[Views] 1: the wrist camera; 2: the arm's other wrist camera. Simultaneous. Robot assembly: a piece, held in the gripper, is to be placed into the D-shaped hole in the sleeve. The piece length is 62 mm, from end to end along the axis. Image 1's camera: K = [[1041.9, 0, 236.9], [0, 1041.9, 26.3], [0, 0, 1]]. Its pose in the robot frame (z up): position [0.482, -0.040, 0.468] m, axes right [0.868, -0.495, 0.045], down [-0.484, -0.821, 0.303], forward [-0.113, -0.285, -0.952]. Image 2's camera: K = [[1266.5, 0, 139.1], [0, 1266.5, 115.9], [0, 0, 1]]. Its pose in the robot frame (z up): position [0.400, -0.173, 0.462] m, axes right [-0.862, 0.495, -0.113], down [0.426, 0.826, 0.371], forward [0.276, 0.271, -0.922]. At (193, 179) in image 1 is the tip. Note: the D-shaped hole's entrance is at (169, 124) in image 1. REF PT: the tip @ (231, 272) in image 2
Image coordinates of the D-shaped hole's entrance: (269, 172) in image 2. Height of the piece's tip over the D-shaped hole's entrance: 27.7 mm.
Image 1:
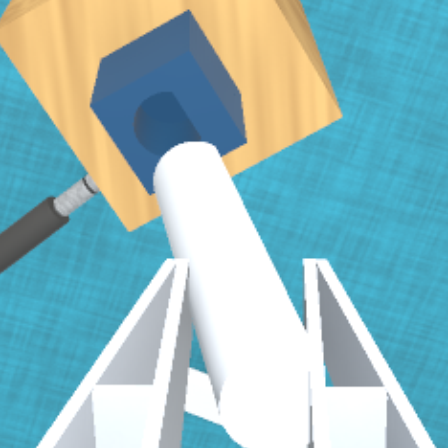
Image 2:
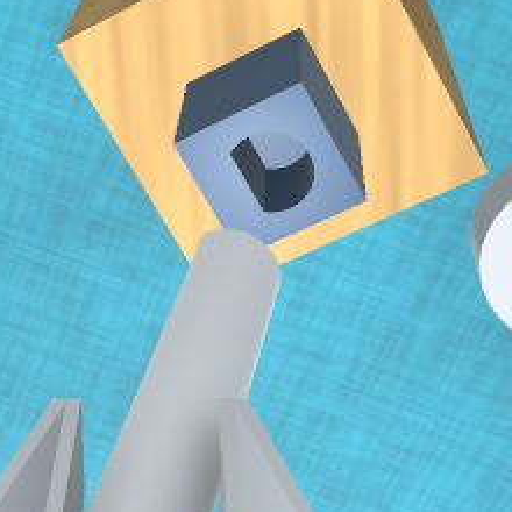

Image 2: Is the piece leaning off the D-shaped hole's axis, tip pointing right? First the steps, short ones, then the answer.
Tip at (231, 272)
30 mm back along its center line: (179, 415)
If it were straight, that would be at (218, 404)
The difference has a component of 38.5 px left
At about 9.07 px/mm, that's 38.5 / 9.07 = 4.2 mm
Its back end leans asin(4.2 / 30) = 8° that way, so its tip points right
So: Yes
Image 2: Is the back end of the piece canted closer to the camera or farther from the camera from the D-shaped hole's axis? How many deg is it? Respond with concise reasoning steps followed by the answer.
If it were straight, the piece would be seen about 29° from end-on
It's seen about 34° from end-on
Its back end leans 34 - 29 = 5° farther from the camera, so its tip points closer to the camera
So: 5° farther
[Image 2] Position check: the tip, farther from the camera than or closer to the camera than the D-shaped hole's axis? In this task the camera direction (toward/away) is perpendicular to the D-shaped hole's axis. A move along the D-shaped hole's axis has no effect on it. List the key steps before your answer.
Image 2: tip at (231, 272), D-shaped hole at (269, 172)
Image 1: tip at (193, 179), D-shaped hole at (169, 124)
Let g be the gap along the axis, d the offset away from image 2's camera, and s the offset to the right in image 2
s ≈ -4.4 mm
In image 2 it looks 13.3 mm out along the axis: 0.41 g + 0.91 d + 0.03 s = 13.3
In image 1 it looks 8.7 mm out along the axis: 0.39 g - 0.92 d + 0.03 s = 8.7
Solving: g = 27.9 mm, d = 2.2 mm
So: Farther
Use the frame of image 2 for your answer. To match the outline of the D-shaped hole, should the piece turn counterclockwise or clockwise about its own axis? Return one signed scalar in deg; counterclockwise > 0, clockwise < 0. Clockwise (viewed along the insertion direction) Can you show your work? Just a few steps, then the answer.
Across its tip, its midline runs from (193, 267) to (270, 276)
Matched to the D-shaped hole, that would run from (198, 284) to (265, 259)
So it's rolled about 29° clockwise
So: 29
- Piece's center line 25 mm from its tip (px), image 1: (220, 246)
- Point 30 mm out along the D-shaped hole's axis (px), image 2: (265, 268)
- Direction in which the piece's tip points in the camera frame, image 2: [0.25, -0.42, 0.87]
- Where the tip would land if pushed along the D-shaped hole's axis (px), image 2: (239, 183)
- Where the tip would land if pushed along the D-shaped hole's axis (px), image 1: (192, 114)
